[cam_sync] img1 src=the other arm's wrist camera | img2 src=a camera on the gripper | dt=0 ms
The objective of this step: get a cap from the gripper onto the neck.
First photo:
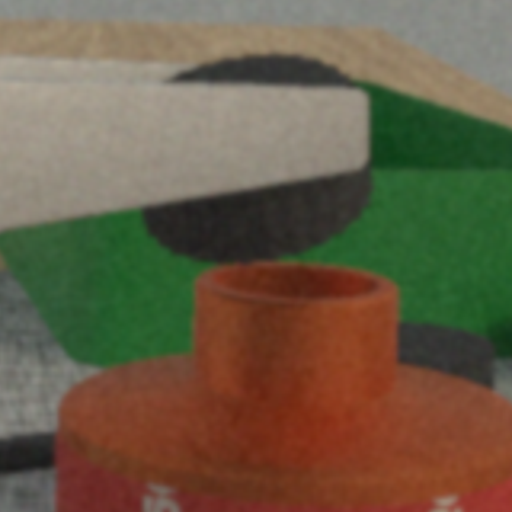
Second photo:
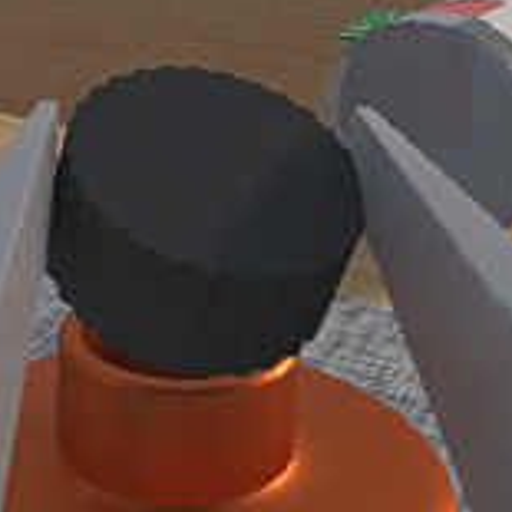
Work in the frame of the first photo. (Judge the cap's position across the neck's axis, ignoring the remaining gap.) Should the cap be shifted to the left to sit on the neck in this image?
No
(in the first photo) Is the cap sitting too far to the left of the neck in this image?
Yes
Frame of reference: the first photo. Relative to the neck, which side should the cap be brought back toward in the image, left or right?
Right
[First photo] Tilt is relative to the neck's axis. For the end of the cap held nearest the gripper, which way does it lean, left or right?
left
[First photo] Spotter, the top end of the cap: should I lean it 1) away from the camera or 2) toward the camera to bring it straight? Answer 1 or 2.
1
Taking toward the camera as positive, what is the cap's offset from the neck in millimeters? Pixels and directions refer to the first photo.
4.9 mm
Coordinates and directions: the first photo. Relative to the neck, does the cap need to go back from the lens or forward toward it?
Back from the lens, 4.9 mm.
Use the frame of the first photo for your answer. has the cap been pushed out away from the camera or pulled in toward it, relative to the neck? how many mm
pulled in toward the camera, 4.9 mm
